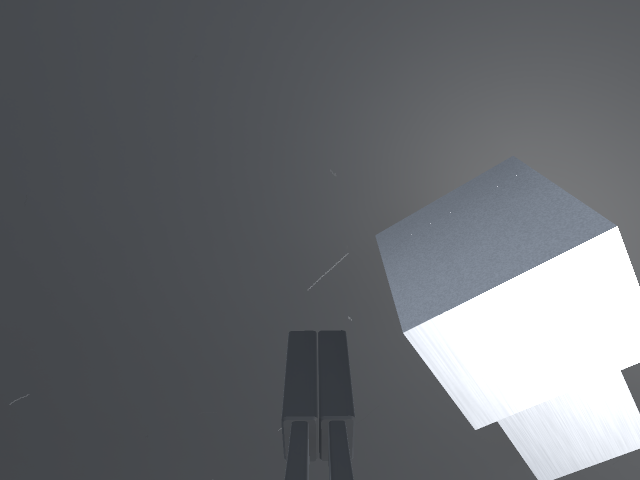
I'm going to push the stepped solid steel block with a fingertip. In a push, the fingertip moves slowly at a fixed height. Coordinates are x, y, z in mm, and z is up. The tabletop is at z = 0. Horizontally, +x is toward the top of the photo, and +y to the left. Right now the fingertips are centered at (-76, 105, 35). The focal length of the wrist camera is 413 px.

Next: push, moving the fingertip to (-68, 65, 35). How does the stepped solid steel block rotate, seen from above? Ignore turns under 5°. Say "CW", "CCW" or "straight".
CW

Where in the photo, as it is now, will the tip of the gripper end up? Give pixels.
(456, 326)

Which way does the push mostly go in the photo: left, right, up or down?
right

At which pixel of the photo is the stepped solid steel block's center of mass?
(519, 329)
